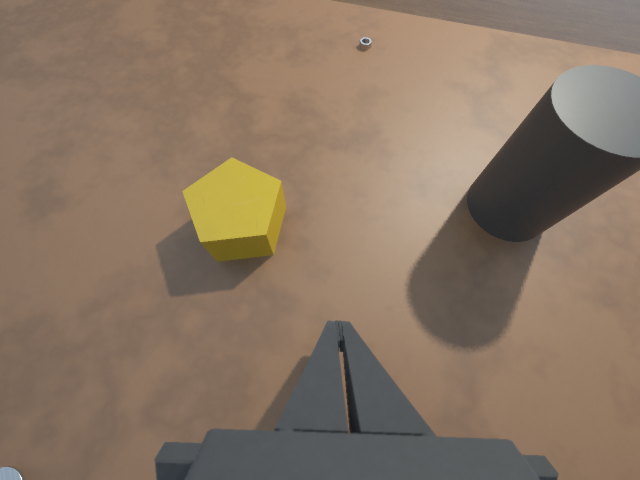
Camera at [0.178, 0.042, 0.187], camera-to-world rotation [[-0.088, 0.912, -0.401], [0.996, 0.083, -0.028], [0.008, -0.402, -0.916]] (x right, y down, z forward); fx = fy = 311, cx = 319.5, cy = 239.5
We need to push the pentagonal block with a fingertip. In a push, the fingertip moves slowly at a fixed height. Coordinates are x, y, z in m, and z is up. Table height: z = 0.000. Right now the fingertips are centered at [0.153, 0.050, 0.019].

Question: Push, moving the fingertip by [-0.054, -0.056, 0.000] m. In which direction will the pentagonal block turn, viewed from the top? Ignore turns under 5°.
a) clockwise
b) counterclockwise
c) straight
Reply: c
